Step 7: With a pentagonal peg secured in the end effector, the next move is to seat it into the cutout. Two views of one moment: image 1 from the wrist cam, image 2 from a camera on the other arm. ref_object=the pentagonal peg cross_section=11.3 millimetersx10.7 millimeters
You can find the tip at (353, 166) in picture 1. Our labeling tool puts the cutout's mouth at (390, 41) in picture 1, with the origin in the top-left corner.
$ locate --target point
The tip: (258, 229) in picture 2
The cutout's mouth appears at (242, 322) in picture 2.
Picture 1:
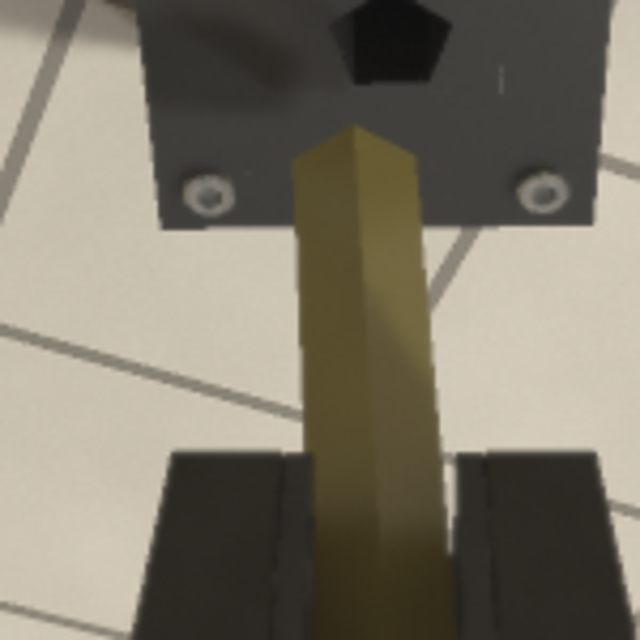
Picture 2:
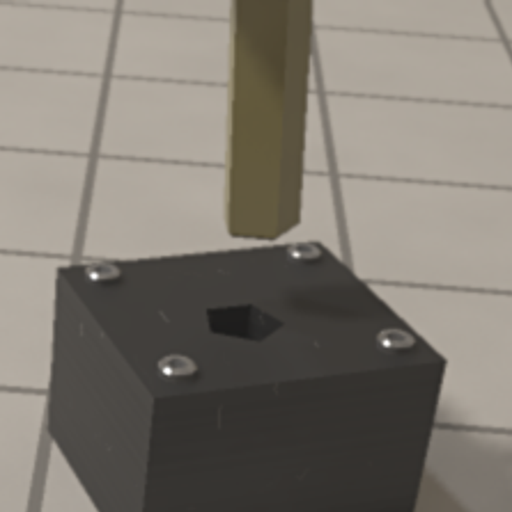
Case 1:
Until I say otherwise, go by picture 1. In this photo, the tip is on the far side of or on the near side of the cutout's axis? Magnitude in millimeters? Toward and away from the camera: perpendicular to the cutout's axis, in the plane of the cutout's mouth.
Far side, 5.6 mm
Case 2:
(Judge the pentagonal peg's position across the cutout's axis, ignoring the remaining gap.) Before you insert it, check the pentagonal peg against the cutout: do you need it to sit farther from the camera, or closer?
Closer
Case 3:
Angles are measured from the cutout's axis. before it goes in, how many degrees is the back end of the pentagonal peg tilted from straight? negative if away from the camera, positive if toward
-5°
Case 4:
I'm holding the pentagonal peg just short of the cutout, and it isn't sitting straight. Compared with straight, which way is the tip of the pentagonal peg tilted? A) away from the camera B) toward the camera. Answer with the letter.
B
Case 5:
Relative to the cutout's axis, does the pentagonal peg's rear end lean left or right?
Right
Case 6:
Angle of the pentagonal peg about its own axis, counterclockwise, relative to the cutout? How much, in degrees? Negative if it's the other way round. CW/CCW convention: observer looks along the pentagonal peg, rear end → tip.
0
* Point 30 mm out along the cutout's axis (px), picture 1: (392, 251)
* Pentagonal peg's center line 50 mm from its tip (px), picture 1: (382, 614)
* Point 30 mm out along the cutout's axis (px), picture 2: (269, 122)
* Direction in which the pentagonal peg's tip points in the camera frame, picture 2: [0.03, 0.85, 0.53]
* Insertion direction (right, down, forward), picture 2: [-0.05, 0.81, 0.58]
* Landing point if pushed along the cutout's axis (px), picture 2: (249, 302)
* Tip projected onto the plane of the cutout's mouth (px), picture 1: (354, 88)
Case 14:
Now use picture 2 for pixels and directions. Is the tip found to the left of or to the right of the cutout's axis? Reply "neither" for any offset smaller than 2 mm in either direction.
neither
